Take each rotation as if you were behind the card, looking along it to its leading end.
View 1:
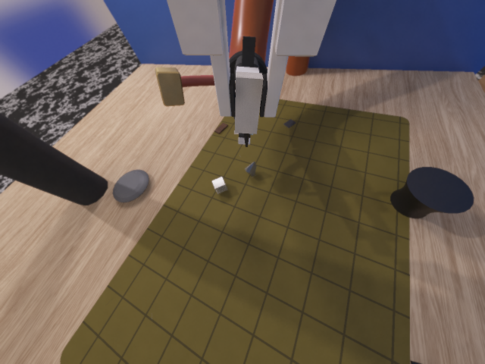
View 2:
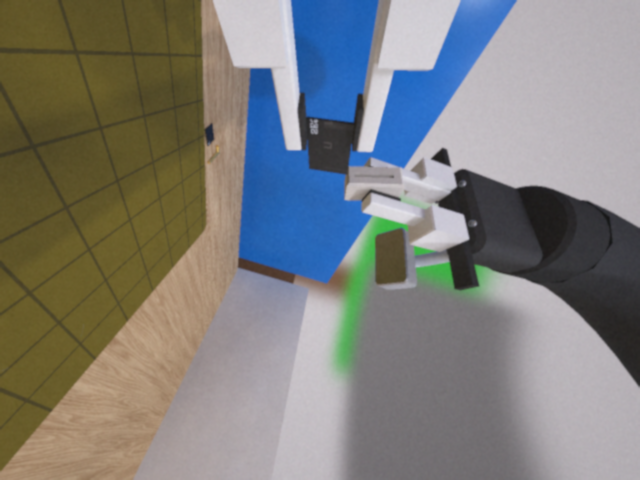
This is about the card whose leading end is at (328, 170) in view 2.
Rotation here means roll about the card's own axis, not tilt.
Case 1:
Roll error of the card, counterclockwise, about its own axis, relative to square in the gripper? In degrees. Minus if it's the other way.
-10

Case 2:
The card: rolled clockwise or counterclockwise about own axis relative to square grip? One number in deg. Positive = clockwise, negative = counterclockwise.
10
